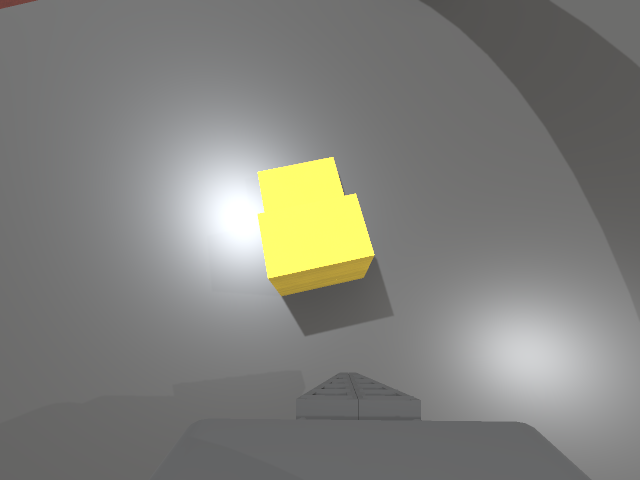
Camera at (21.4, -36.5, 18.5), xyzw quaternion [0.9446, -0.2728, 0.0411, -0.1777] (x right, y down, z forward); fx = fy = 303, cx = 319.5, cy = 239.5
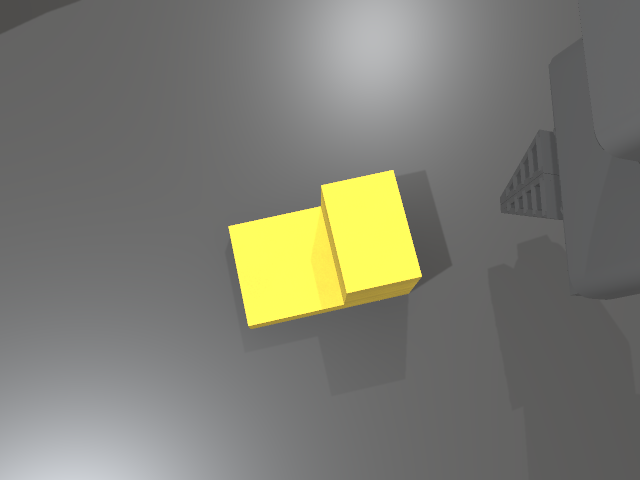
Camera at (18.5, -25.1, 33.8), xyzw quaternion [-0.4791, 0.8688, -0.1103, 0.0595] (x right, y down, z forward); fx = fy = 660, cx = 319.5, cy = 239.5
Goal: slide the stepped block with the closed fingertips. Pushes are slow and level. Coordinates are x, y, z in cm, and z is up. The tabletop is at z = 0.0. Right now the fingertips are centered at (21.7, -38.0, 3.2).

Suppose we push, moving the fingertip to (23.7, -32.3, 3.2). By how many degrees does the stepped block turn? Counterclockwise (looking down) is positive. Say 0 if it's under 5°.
0

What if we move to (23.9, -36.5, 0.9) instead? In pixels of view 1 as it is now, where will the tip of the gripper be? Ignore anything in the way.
(364, 331)

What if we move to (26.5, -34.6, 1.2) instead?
(382, 277)

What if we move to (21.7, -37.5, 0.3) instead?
(339, 369)

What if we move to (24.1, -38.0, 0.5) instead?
(381, 352)

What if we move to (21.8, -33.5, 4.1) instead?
(299, 295)
